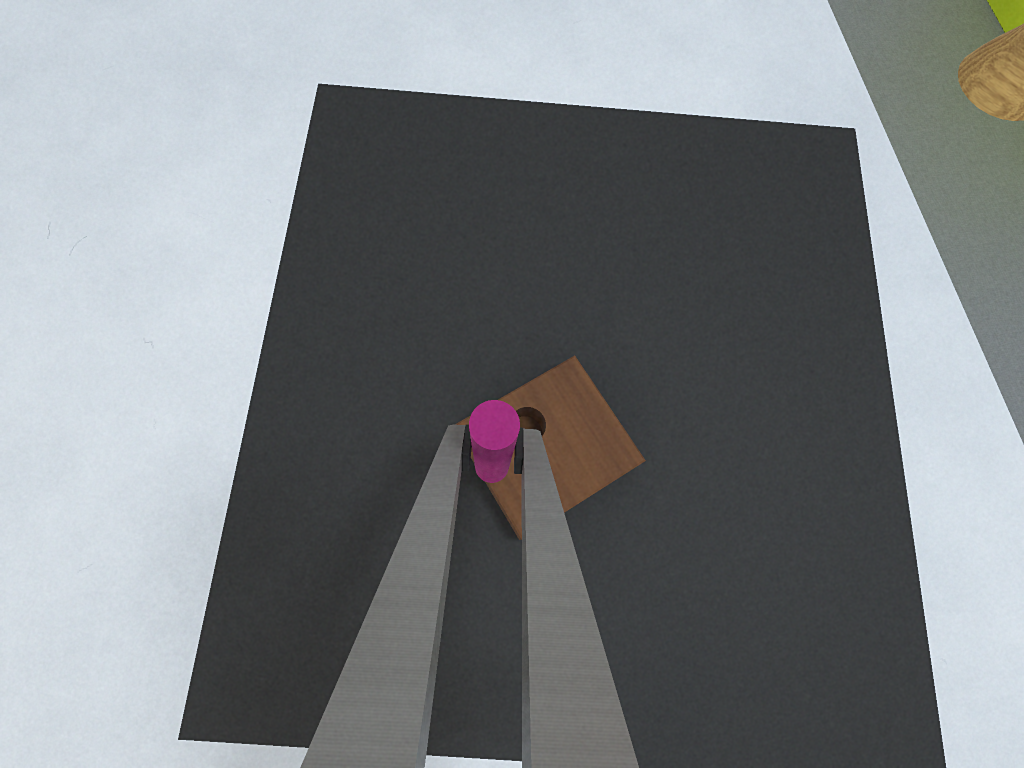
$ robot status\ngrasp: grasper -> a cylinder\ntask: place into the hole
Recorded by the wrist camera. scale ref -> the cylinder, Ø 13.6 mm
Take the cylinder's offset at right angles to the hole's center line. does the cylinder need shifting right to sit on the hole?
yes

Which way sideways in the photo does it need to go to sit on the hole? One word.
right

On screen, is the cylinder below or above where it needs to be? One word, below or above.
below
